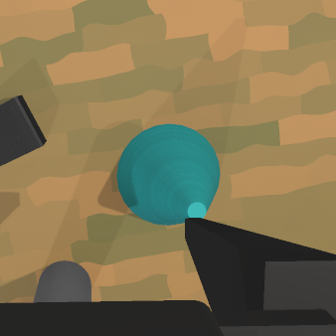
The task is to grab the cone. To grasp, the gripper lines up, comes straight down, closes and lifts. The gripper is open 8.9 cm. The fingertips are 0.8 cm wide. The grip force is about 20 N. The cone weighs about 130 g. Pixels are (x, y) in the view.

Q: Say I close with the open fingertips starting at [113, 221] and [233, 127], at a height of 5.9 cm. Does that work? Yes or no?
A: No
